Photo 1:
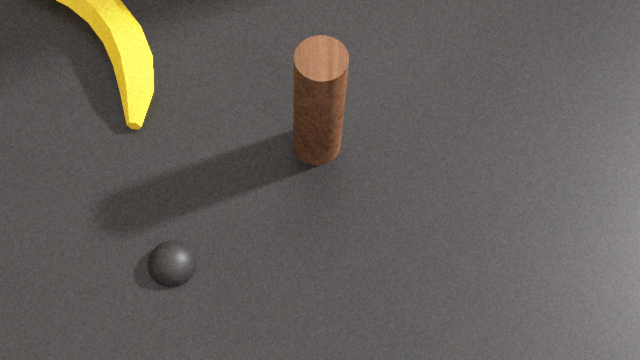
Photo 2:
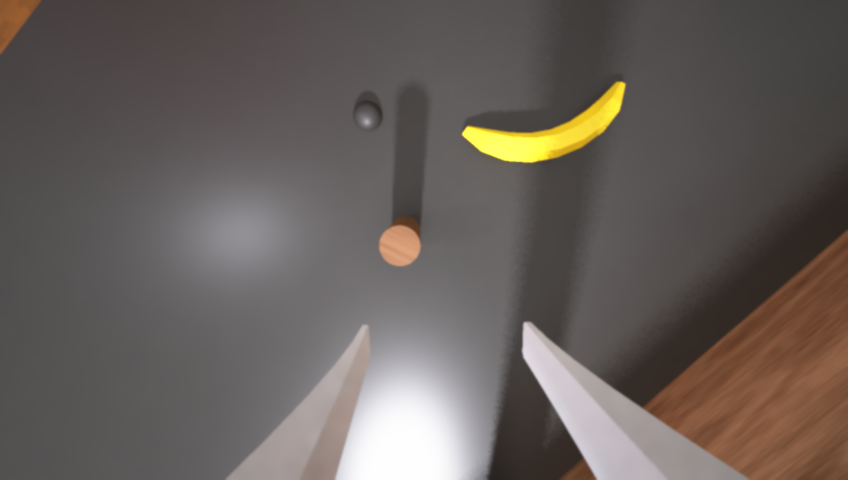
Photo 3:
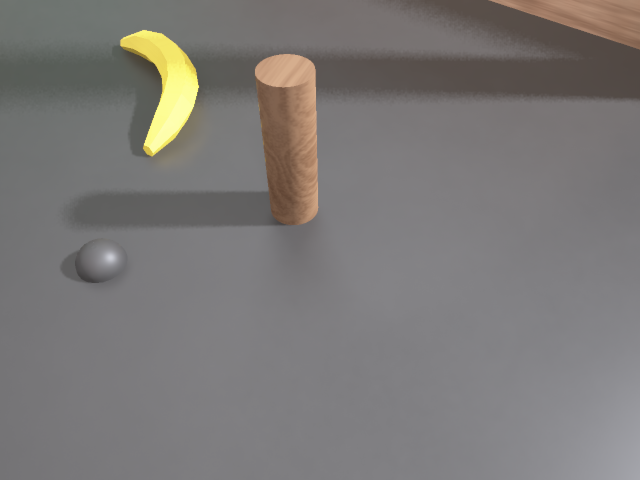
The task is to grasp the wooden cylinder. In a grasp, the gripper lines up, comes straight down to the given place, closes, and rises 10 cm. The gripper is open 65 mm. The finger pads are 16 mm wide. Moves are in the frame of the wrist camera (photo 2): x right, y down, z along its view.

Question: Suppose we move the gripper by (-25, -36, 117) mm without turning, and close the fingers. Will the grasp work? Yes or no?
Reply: Yes

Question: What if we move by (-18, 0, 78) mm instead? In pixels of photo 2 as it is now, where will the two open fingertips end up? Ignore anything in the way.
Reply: (362, 304) and (460, 302)

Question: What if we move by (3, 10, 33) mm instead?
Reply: (385, 341) and (509, 338)

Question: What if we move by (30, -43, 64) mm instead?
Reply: (435, 239) and (539, 237)

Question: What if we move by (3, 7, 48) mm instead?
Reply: (388, 327) and (501, 325)
